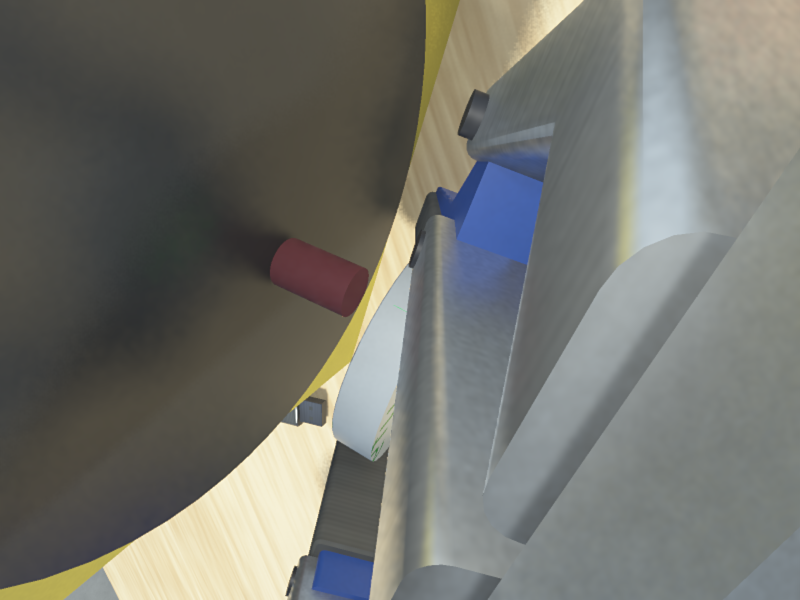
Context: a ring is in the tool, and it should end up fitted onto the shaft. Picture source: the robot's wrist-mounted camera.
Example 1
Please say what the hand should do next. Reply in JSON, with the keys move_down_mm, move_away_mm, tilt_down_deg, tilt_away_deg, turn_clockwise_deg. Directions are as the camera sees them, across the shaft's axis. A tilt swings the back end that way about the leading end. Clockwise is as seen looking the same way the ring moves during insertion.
{"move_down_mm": -5.8, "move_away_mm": -1.5, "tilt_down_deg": -3, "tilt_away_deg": 0, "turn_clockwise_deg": 0}
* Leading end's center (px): [394, 338]
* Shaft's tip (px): [355, 292]
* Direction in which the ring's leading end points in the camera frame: [-0.87, -0.44, 0.22]
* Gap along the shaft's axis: 12 mm
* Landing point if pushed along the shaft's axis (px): [346, 316]
